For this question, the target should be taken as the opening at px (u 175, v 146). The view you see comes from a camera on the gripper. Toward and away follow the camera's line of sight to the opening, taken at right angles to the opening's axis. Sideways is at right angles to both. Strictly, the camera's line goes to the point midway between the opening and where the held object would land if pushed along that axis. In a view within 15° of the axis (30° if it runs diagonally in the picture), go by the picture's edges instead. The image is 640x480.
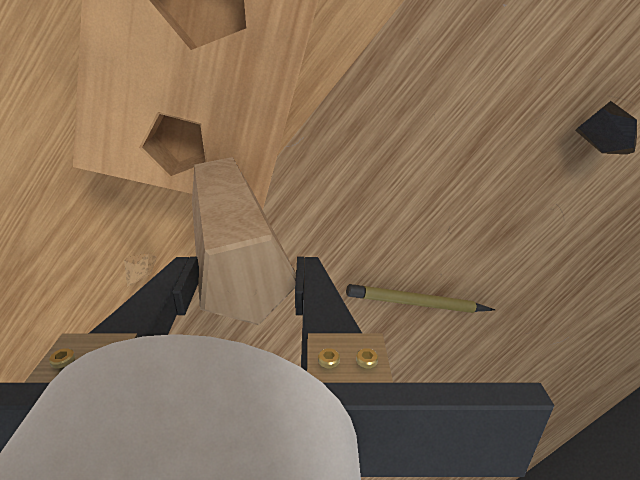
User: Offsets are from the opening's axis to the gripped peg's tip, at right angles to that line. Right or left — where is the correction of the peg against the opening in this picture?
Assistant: Left
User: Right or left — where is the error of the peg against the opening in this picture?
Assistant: Right
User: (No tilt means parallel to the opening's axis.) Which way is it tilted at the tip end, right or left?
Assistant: left
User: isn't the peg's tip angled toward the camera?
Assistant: no
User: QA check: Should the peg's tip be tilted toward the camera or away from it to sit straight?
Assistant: The tip should be tilted 7° toward the camera.
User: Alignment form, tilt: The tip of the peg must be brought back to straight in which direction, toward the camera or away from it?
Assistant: The tip must be brought back 7° toward the camera.
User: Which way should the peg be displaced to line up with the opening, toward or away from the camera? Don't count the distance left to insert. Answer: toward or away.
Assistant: toward
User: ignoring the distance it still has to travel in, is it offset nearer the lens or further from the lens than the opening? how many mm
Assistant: further from the lens, 8.2 mm
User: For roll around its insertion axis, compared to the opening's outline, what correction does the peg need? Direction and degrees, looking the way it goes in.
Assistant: Clockwise 24°
